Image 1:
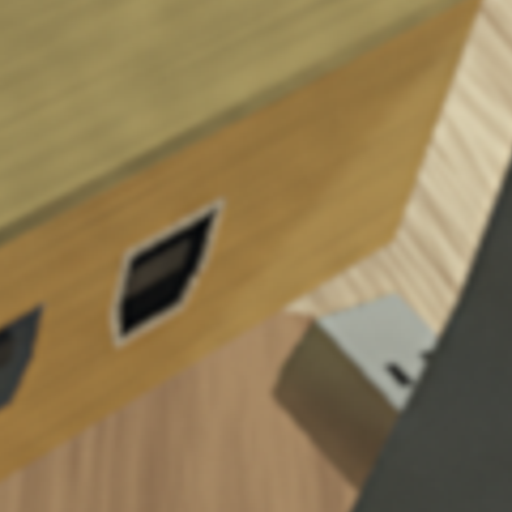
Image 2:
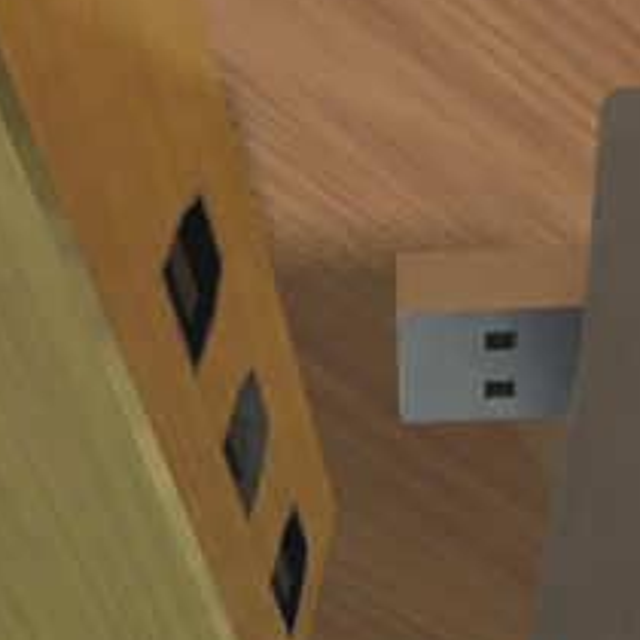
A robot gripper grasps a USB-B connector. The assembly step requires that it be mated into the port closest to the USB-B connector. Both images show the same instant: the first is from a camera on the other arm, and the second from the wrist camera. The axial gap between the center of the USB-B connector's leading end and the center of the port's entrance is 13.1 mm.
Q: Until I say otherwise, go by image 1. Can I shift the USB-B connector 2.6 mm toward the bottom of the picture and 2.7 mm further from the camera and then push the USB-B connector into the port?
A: No. Swing the USB-B connector's rear end 11° toward the top of the picture and 2° nearer to the camera, pivoting on its tip. Turn it 10° anticlockwise, as seen from its rear end. Then make that move, and push it straight in.
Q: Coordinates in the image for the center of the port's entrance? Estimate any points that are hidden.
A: (162, 276)
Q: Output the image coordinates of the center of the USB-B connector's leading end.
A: (325, 343)
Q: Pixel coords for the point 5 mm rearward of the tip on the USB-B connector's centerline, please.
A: (377, 400)
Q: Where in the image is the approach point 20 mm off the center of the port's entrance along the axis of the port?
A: (395, 448)
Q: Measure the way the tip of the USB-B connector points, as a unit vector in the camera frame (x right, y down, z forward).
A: [-0.57, -0.75, 0.35]
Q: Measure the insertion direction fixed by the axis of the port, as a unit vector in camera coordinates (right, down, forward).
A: [-0.67, -0.60, 0.44]
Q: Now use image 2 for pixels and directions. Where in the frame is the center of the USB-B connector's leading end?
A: (397, 328)
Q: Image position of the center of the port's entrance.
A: (195, 274)
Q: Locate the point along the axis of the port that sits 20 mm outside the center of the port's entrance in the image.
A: (522, 282)
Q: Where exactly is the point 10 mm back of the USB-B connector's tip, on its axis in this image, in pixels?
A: (569, 322)
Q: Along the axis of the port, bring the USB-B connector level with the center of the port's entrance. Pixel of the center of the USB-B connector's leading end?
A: (180, 323)
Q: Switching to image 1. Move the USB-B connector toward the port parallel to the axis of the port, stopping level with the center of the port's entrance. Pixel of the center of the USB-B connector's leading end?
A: (171, 233)
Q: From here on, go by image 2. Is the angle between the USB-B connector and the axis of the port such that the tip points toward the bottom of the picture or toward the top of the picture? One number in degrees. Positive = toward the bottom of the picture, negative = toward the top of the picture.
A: 3
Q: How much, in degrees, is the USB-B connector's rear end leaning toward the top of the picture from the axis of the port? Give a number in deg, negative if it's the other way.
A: 3
